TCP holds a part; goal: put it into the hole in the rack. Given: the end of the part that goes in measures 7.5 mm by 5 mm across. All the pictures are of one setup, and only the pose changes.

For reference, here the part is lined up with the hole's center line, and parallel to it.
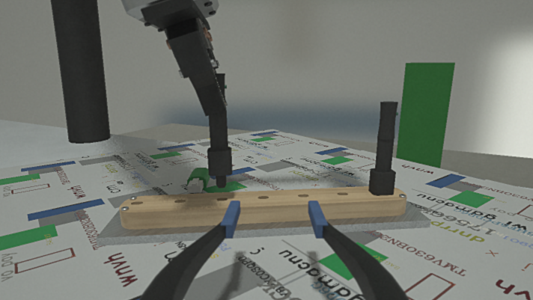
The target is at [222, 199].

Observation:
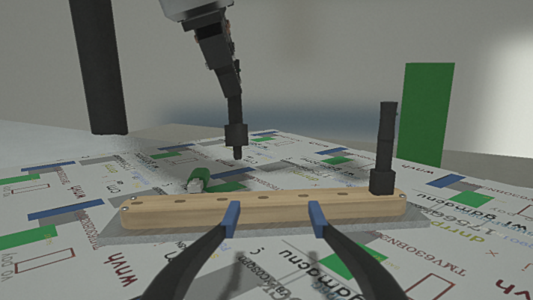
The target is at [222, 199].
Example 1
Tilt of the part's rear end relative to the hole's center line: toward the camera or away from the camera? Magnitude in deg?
Away, 15°
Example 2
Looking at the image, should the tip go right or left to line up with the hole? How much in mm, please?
Left, 13.5 mm
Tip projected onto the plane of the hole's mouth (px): [238, 184]

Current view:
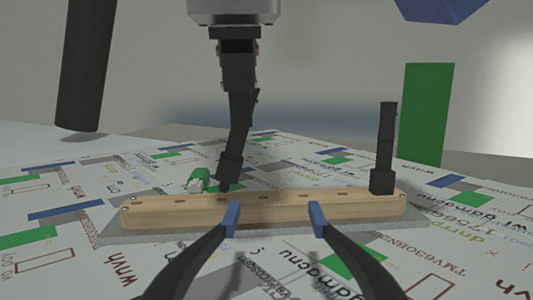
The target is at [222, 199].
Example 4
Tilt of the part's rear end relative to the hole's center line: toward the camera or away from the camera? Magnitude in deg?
Toward, 9°
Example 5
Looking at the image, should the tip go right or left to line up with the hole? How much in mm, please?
Left, 0.8 mm
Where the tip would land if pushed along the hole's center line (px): [223, 198]

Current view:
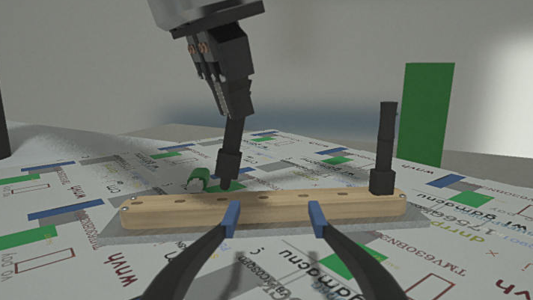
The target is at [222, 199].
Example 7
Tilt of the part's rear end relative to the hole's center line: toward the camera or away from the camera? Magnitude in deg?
Toward, 2°
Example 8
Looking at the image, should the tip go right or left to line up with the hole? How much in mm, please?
Left, 1.8 mm
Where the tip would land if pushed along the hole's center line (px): [224, 199]

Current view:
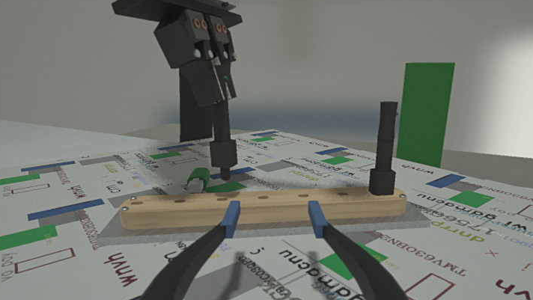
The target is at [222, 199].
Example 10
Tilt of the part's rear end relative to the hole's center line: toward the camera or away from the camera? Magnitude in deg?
Away, 1°
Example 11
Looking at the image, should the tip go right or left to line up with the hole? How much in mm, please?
Left, 3.5 mm
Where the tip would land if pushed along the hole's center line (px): [226, 198]

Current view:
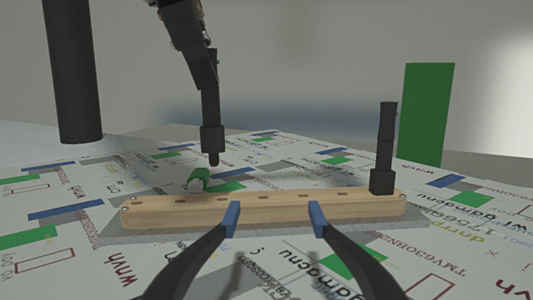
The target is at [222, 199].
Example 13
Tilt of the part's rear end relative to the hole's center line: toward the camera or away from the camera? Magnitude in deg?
Away, 1°
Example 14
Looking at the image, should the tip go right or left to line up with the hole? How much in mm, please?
Right, 4.2 mm
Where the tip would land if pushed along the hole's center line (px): [216, 198]

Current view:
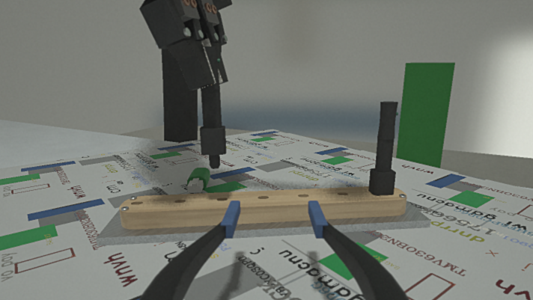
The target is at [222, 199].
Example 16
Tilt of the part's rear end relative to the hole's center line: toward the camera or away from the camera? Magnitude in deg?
Away, 1°
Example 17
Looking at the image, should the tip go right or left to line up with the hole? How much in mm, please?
Right, 3.8 mm
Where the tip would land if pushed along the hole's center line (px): [217, 202]

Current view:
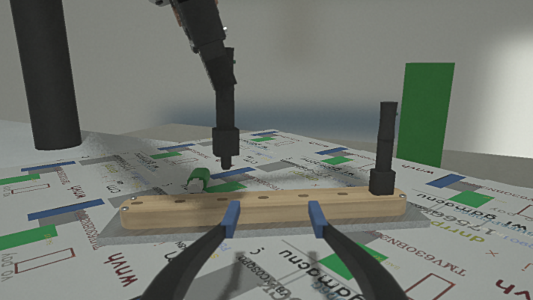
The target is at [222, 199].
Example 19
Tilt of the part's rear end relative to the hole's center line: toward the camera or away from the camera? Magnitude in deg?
Toward, 2°
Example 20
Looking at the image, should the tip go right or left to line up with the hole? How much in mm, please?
Left, 3.9 mm
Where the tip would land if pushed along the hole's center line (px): [227, 203]
